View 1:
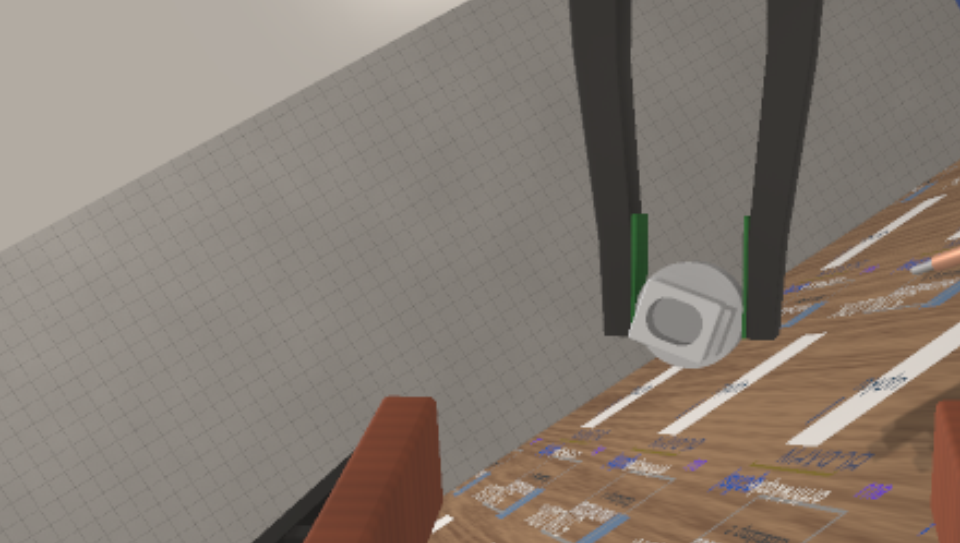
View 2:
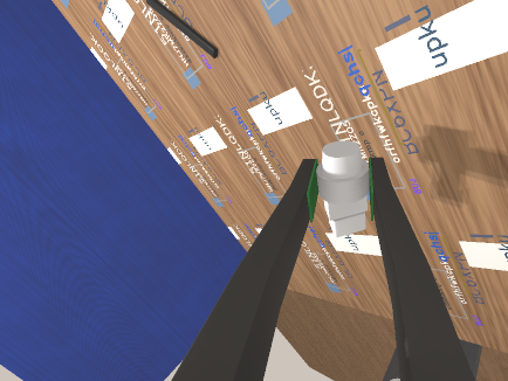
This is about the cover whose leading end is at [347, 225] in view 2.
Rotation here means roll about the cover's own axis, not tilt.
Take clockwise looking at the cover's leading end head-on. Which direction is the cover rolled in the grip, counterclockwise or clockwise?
clockwise
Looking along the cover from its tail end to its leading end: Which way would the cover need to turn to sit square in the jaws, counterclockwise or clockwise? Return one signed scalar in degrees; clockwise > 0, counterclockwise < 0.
19
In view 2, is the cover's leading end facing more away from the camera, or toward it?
away
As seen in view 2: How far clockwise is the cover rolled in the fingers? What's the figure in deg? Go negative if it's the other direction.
-19
